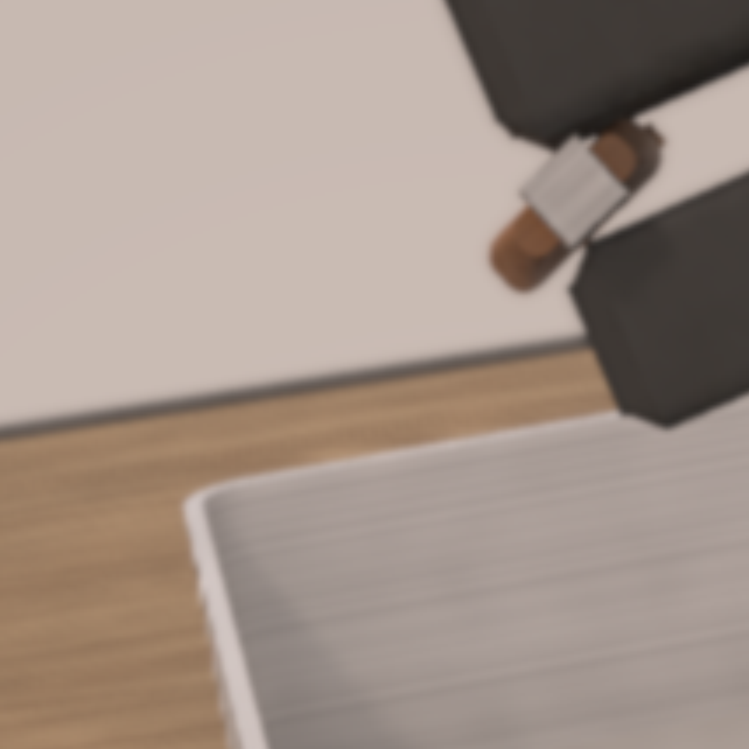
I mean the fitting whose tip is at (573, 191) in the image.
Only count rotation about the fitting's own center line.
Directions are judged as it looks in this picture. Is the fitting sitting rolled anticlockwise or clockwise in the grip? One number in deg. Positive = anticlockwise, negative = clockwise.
+20

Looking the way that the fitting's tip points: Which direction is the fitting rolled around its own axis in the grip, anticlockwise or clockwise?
clockwise

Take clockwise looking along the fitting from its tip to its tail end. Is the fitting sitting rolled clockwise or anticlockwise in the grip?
anticlockwise
